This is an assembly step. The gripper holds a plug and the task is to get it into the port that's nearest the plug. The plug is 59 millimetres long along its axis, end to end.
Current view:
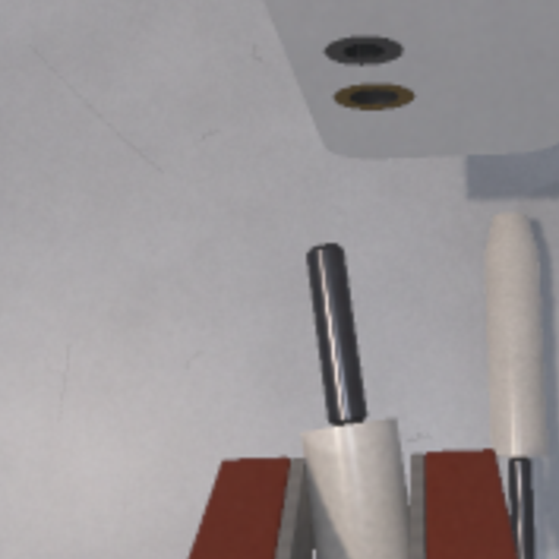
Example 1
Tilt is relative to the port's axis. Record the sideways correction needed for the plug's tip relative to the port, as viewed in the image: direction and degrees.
Right, 7°
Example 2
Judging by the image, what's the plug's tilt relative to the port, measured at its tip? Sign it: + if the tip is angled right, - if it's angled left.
-7°
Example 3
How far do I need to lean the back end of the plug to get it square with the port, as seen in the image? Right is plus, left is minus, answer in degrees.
-7°
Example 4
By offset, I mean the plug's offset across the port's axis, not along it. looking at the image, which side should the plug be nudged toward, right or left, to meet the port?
right
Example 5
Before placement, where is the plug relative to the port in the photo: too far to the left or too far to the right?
It's too far to the left.
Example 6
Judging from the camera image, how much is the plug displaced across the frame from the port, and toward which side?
4.5 mm toward the left
